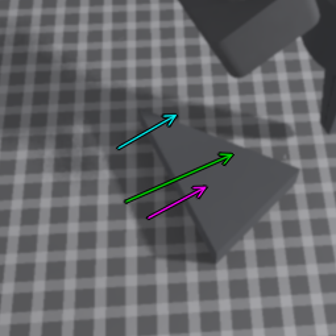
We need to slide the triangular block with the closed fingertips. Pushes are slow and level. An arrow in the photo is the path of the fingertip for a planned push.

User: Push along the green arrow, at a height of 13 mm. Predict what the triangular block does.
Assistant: It slides, and turns clockwise by about 25° (seen from above).
